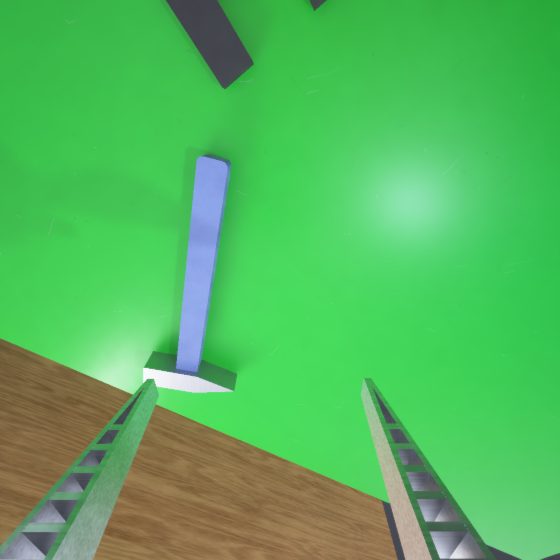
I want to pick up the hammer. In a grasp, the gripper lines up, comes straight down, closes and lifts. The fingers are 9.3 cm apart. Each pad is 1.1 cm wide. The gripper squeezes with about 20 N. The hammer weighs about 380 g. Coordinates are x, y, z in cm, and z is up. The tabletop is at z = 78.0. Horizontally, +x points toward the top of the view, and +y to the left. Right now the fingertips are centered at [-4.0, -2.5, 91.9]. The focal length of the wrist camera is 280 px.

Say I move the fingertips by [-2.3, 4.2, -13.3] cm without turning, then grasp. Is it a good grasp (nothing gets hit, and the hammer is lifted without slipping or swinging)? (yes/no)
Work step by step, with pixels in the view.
Open fingertips: [172, 285] and [275, 285]
Their height above the table: 0.7 cm
Way in: clear.
The fingers overlap it by 1.1 cm from their tips.
Width at the pads: 2.9 cm
Once gripped, the pads press on it about 25° from head-on.
Weight: about 380 g
Center of mass: [185, 363], 9.5 cm horizontally from the middle of where it's gripped
That's more twist than the pads can resist.
Answer: no

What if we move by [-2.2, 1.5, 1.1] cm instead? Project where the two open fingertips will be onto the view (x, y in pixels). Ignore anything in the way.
[124, 440] and [328, 439]

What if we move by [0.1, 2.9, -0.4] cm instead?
[97, 378] and [298, 378]

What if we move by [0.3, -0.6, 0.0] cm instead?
[169, 382] and [376, 382]

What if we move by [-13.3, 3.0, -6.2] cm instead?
[182, 434] and [288, 434]
